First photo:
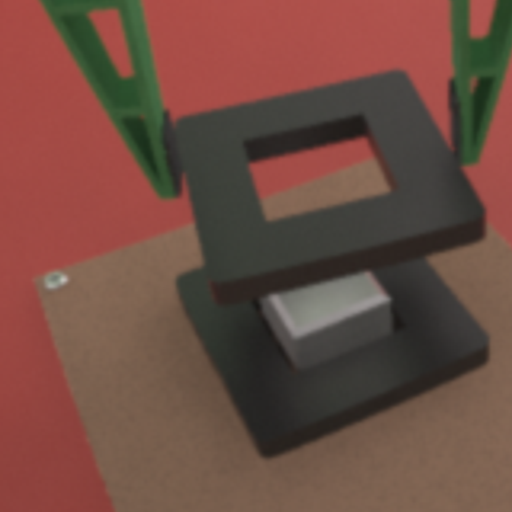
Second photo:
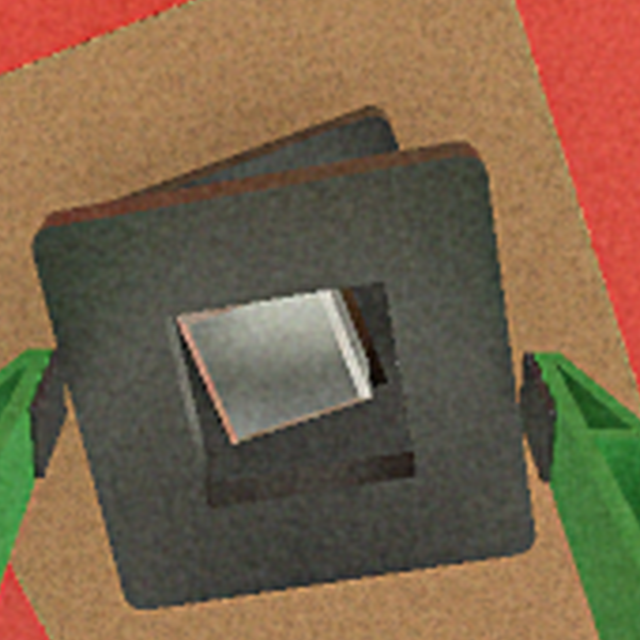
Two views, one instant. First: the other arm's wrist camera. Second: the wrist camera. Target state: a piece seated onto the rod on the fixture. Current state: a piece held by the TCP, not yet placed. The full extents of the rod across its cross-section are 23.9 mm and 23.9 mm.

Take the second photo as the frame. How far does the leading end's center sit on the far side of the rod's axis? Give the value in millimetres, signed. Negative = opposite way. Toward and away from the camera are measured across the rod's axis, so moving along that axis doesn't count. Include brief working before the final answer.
The second photo: leading end at [293, 375], rod at [274, 361]
The first photo: leading end at [321, 188], rod at [320, 282]
Let g be the gap along the axis, d the offset away from the second photo's camera, and s the offset to the right in the second photo
s ≈ 2.9 mm
In the second photo it looks 1.8 mm out along the axis: 0.42 g + 0.91 d - 0.02 s = 1.8
In the first photo it looks 20.8 mm out along the axis: 0.7 g - 0.71 d - 0.05 s = 20.8
Solving: g = 21.8 mm, d = -8.0 mm
=> -8.0
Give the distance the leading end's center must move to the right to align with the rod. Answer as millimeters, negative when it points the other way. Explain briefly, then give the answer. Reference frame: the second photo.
Leading end at [293, 375], rod at [274, 361]
Gap along the axis ≈ 21.8 mm
Pushed straight on, it lands at [294, 315]
Its miss has a component of 18.3 px to the right
Scale that way ≈ 6.42 px/mm
Offset = 18.3 / 6.42 = 2.9 mm
=> -2.9
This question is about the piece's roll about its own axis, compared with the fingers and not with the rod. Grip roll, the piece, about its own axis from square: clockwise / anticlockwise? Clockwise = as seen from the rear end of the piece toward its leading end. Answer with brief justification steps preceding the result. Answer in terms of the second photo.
Across its leading end, its midline runs from [88, 409] to [504, 341]
Square in the fingers, that would run from [82, 374] to [506, 377]
So it's rolled about 11° anticlockwise
=> Anticlockwise
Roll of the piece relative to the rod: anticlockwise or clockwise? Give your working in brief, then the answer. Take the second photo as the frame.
Across its leading end, its midline runs from [88, 409] to [504, 341]
Matched to the rod, that would run from [100, 442] to [496, 306]
So it's rolled about 11° clockwise
=> Clockwise
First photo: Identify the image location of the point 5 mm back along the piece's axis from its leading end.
[318, 171]
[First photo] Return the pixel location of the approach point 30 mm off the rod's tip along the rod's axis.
[305, 185]
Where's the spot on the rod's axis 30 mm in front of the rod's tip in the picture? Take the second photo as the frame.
[271, 455]
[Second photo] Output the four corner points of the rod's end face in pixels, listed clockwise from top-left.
[187, 326], [314, 281], [360, 396], [237, 438]
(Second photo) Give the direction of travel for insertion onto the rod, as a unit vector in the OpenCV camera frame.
[0.01, -0.35, 0.94]
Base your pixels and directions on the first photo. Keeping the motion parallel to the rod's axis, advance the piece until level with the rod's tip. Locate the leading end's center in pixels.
[330, 257]
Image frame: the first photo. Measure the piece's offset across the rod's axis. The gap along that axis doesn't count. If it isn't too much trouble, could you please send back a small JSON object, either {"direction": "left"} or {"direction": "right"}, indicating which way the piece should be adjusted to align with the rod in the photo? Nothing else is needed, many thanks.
{"direction": "left"}
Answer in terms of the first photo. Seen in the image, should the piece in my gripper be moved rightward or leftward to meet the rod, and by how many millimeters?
Leftward, 3.3 mm
